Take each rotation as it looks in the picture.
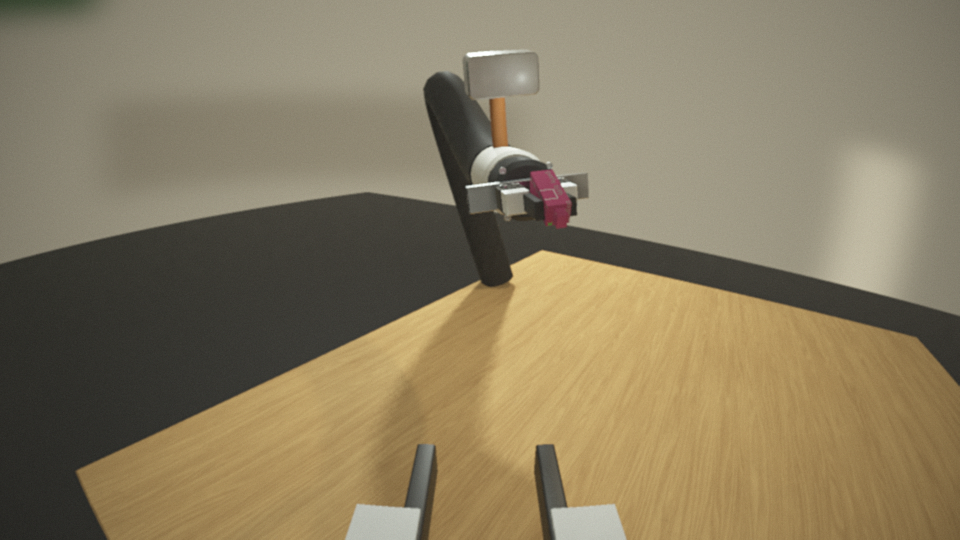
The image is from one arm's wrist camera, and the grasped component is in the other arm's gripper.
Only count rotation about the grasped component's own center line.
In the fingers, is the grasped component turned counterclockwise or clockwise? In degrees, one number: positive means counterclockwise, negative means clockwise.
0
